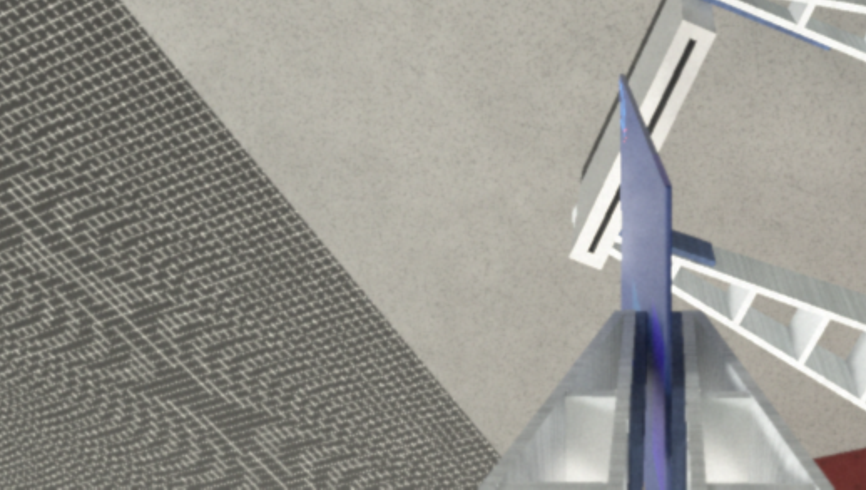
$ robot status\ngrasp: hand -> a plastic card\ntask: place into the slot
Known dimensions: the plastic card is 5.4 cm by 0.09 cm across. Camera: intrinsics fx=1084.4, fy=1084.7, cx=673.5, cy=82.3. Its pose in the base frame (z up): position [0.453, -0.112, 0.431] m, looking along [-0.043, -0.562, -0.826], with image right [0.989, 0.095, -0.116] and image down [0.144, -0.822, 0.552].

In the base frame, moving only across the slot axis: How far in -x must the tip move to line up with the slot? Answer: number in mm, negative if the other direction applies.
-3

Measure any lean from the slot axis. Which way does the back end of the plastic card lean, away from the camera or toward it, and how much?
Toward the camera, 12.5 degrees.

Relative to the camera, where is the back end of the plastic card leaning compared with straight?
Toward the camera

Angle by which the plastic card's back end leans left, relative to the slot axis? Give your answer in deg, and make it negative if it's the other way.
-4.8

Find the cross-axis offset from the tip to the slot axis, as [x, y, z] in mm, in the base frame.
[2.7, 3.4, -1.1]

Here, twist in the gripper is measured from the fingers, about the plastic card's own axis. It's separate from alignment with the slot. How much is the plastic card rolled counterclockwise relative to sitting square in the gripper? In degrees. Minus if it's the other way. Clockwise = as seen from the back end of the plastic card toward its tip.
0.7

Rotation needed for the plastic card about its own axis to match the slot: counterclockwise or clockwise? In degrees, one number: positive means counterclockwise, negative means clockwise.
-23.6

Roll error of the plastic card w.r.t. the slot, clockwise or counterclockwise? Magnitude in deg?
counterclockwise, 23.6 deg

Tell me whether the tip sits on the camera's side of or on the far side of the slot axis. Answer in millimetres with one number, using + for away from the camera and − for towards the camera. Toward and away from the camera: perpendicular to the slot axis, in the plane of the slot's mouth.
3
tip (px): (622, 209)
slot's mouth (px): (639, 150)
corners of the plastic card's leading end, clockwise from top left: (619, 80), (624, 80), (626, 333), (621, 333)
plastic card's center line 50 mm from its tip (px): (643, 299)
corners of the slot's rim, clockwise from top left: (688, 40), (695, 43), (594, 251), (588, 249)
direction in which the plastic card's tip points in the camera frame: [-0.11, -0.16, 0.98]
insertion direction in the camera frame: [-0.01, -0.36, 0.93]

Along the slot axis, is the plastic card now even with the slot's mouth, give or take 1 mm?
no
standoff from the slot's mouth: 21 mm
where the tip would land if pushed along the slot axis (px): (625, 164)
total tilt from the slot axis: 13.3 deg
